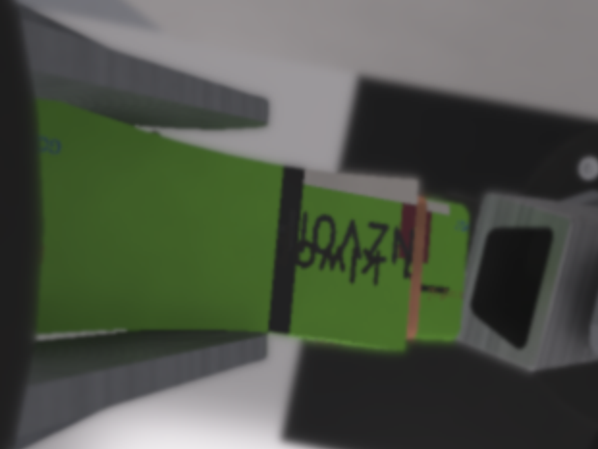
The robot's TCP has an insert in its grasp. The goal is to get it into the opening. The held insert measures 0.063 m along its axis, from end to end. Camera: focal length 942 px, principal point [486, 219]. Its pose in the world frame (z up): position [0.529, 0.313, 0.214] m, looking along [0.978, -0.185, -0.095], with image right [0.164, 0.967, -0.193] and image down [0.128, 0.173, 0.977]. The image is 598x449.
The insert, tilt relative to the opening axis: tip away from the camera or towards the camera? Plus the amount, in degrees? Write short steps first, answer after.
Tip at [436, 272]
50 mm back along its center line: [99, 230]
If it were straight, that would be at [127, 271]
The difference has a component of 34.0 px away from the camera
At about 6.23 px/mm, that's 34.0 / 6.23 = 5.5 mm
Its tail end leans asin(5.5 / 50) = 6° that way, so its tip points towards the camera
=> Towards, 6°
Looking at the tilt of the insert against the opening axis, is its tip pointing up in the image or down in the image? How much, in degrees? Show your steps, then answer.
Tip at [436, 272]
50 mm back along its center line: [99, 230]
If it were straight, that would be at [127, 271]
The difference has a component of 42.1 px up in the image
At about 10.13 px/mm, that's 42.1 / 10.13 = 4.2 mm
Its tail end leans asin(4.2 / 50) = 5° that way, so its tip points down in the image
=> Down, 5°
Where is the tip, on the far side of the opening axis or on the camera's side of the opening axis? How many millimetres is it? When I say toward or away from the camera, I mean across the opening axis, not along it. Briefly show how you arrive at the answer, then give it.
Tip at [436, 272], opening at [508, 279]
Gap along the axis ≈ 12.9 mm
Pushed straight in, it lands at [486, 272]
Its miss has a component of 21.7 px away from the camera
Scale that way ≈ 5.56 px/mm
Offset = 21.7 / 5.56 = 3.9 mm
=> Far side, 3.9 mm
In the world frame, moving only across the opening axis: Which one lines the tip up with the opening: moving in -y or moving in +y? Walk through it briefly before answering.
Move down in the image ≈ 1.2 mm, along [0.07, 0.19, 0.98]
Move away from the camera ≈ -3.9 mm, along [0.41, -0.90, 0.14]
y: 1.2 × 0.19 + -3.9 × -0.9 = 3.7 mm
=> +y
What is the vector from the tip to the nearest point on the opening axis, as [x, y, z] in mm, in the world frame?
[-1.5, 3.7, 0.6]
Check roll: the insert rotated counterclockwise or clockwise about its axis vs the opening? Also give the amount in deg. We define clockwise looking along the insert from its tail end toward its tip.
Counterclockwise, 15°
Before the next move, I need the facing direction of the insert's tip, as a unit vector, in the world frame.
[0.86, 0.50, -0.07]
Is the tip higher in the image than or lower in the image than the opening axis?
Higher
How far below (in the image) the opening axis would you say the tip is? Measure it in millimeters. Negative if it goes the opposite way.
-1.2
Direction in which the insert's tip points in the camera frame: [0.64, 0.13, 0.76]
